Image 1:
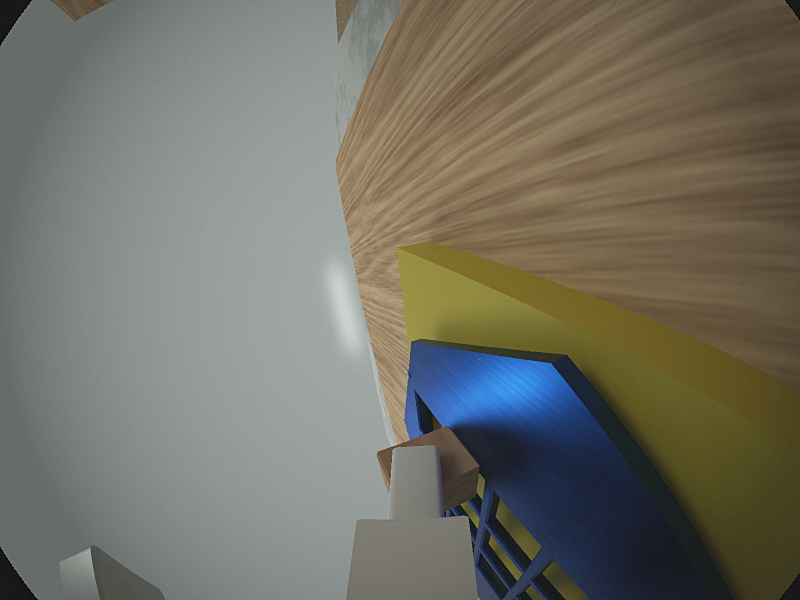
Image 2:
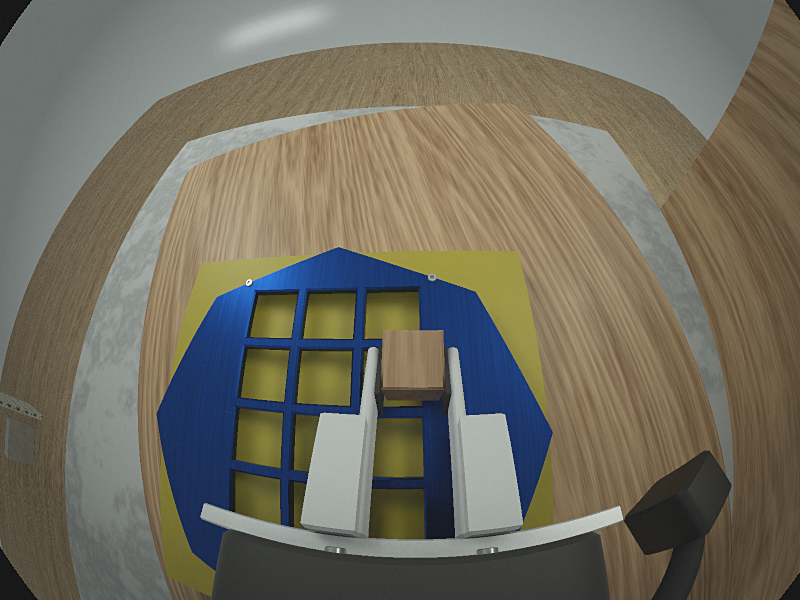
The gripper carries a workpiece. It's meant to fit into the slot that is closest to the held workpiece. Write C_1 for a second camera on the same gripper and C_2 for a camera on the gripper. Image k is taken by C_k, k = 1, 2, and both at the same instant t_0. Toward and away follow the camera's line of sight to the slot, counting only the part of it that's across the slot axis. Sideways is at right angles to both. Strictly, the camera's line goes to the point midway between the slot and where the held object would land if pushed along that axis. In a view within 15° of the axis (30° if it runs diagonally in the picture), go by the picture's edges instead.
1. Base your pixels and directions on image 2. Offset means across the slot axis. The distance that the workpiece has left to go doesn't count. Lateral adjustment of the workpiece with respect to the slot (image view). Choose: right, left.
Left
